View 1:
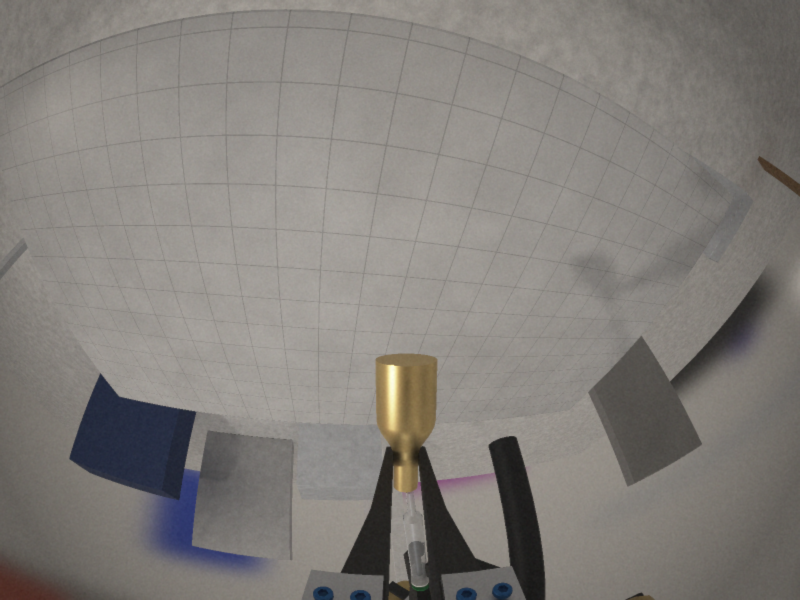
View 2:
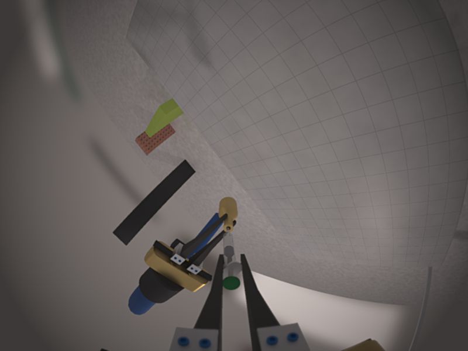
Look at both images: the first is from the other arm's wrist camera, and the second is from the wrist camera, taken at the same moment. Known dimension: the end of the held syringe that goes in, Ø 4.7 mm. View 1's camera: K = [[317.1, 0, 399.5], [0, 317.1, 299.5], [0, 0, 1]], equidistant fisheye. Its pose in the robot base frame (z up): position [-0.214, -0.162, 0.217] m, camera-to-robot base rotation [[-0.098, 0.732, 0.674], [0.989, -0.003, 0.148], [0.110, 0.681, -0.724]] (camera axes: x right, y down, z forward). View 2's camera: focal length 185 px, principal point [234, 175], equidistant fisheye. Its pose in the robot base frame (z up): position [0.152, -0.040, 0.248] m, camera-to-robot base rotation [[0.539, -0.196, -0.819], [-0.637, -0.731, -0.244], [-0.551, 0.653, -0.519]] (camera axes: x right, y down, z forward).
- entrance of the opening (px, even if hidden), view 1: [405, 485]
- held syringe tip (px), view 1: [409, 491]
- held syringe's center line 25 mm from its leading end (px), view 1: [413, 521]
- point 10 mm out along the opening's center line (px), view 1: [405, 500]
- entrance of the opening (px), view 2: [228, 228]
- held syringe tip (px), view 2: [227, 228]
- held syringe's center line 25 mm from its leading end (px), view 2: [228, 237]
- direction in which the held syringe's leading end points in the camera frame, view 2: [-0.06, -0.12, 0.99]
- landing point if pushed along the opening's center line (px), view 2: [227, 227]
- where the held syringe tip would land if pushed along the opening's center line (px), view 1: [409, 484]
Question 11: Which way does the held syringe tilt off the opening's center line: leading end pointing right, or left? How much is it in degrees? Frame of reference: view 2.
1° left
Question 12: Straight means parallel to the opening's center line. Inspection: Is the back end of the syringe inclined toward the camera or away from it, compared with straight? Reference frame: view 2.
The back end is inclined 10° toward the camera.
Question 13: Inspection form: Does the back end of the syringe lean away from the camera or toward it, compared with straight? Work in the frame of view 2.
The back end leans 10° toward the camera.
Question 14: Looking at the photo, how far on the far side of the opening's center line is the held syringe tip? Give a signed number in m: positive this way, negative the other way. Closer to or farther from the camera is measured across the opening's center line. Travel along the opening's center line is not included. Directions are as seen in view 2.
-0.0020
